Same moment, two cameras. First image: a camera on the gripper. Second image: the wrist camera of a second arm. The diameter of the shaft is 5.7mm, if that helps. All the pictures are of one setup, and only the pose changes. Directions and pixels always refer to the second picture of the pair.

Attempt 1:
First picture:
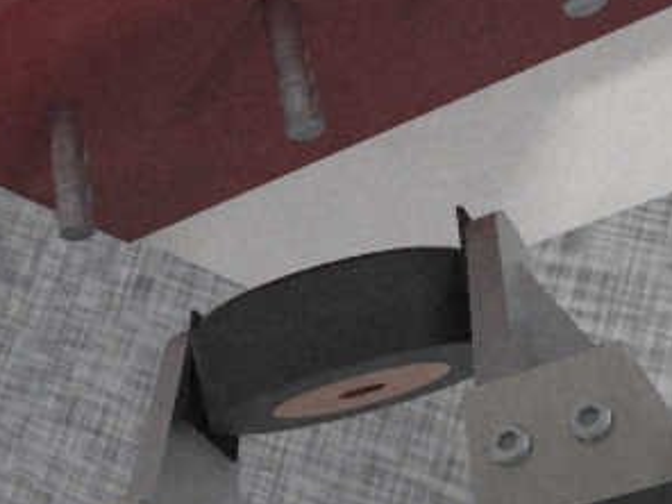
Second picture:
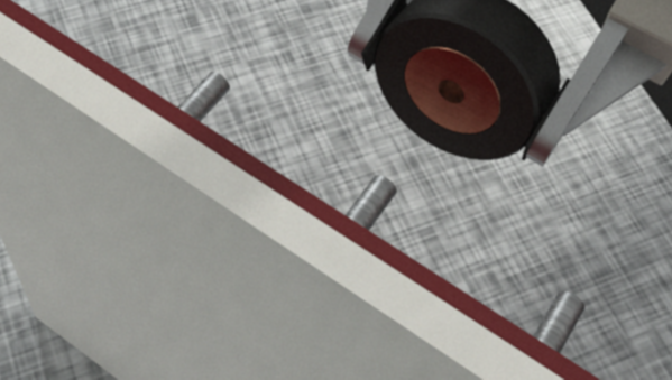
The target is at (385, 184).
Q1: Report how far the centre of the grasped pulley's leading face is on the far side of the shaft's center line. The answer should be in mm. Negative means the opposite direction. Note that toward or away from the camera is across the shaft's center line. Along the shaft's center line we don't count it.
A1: -2.2
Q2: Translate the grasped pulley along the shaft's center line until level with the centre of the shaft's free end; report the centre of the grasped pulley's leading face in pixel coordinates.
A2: (386, 179)

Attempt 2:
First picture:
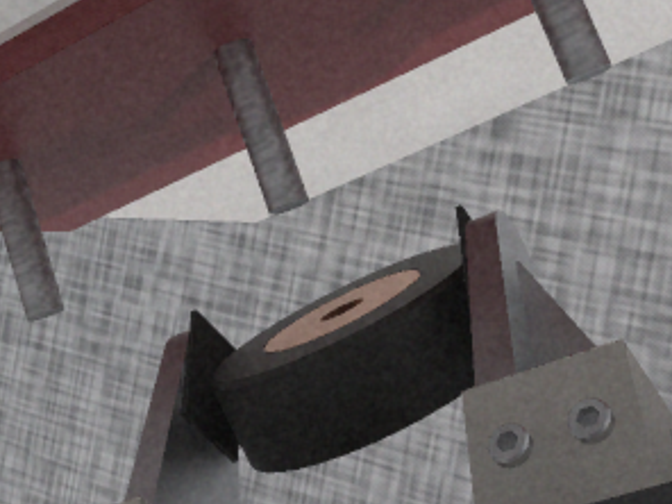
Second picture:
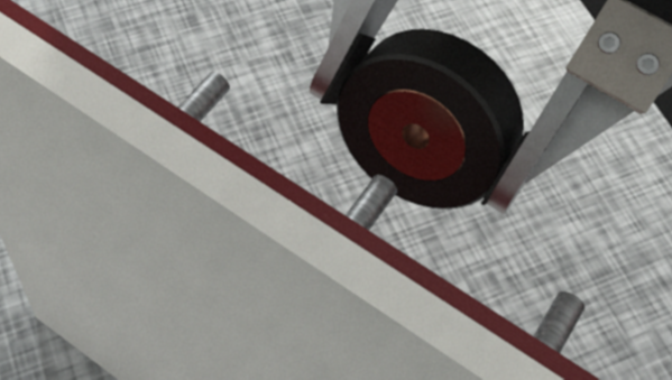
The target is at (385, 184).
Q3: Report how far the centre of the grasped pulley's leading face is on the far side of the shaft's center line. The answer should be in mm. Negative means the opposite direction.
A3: 2.1
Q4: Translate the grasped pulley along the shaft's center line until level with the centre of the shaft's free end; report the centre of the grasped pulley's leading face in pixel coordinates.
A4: (378, 186)

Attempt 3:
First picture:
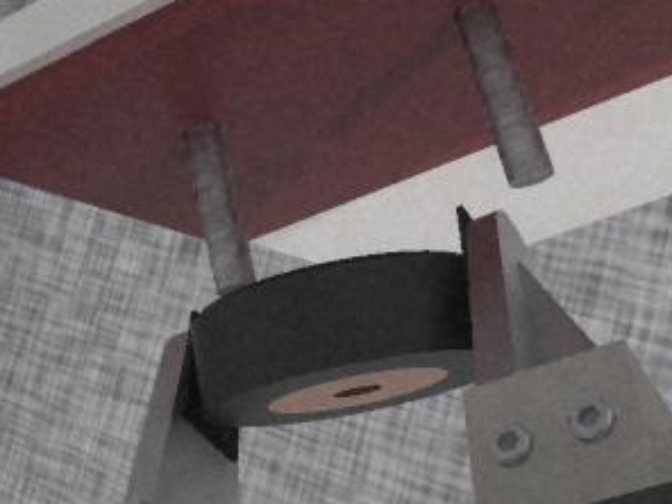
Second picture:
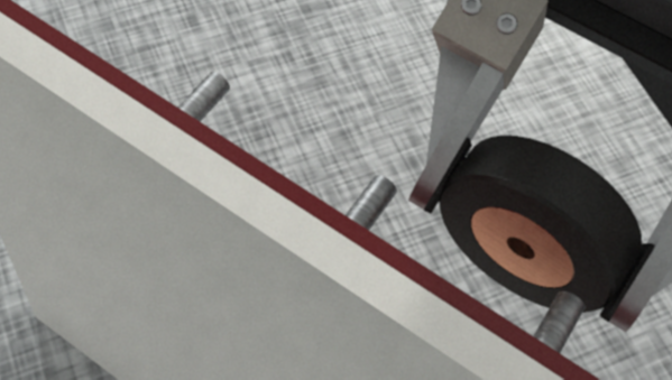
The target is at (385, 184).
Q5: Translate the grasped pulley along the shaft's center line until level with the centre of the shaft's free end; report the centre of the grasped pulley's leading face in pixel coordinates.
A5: (508, 268)

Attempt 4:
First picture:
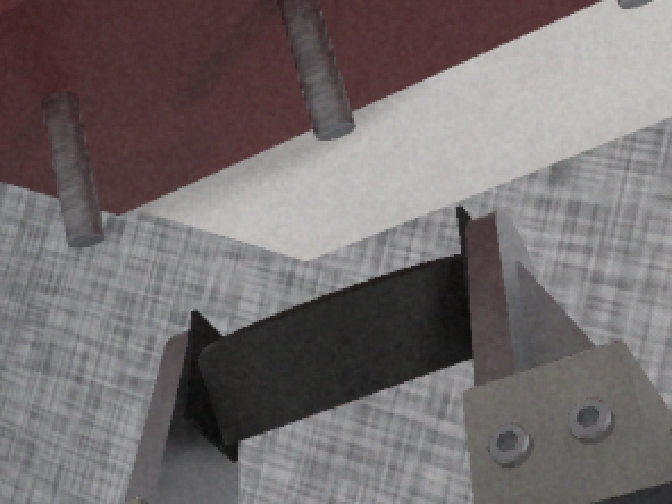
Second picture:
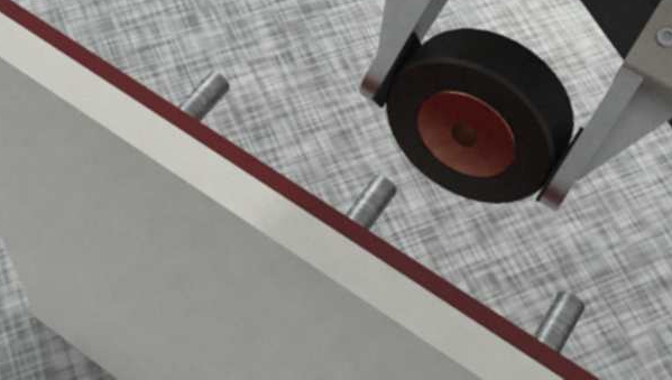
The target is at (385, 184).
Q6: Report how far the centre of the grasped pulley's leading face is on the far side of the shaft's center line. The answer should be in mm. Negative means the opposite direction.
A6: 1.0
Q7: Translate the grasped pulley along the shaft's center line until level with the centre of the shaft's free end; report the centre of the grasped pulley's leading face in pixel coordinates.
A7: (413, 208)

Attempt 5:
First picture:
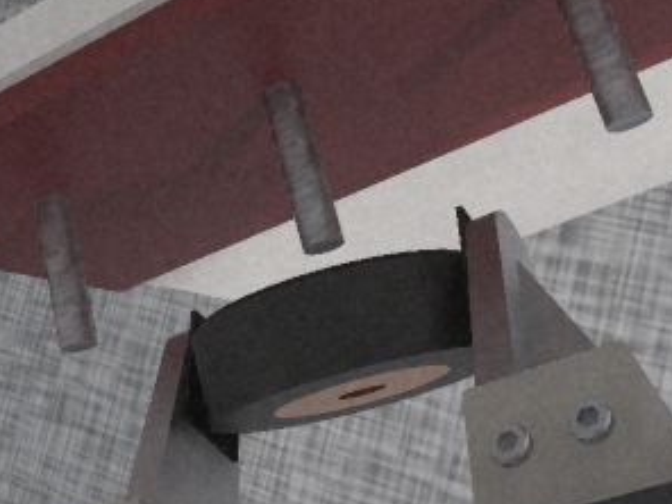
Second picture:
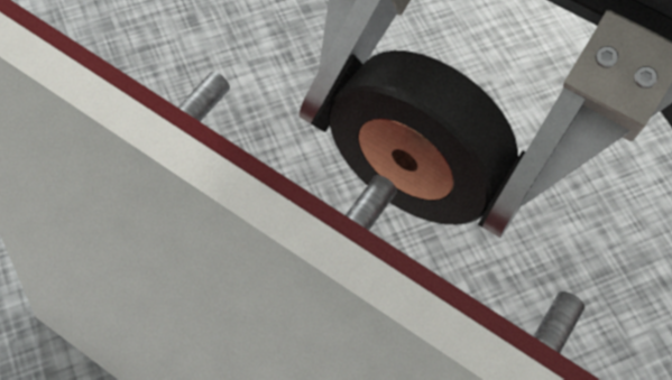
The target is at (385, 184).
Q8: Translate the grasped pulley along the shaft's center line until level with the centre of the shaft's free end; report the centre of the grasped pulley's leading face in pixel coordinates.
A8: (386, 185)
